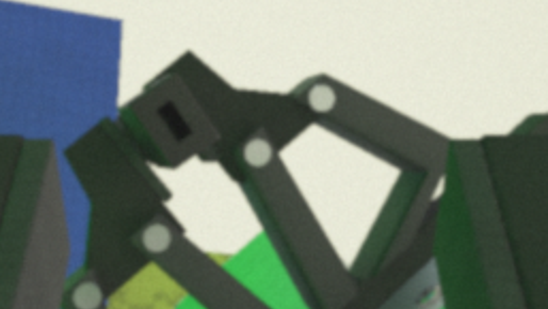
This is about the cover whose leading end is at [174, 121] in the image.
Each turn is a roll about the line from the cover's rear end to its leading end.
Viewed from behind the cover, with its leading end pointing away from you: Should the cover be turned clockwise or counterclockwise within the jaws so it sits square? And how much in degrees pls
5° clockwise

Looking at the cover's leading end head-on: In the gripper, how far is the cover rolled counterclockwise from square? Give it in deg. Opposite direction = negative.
-5
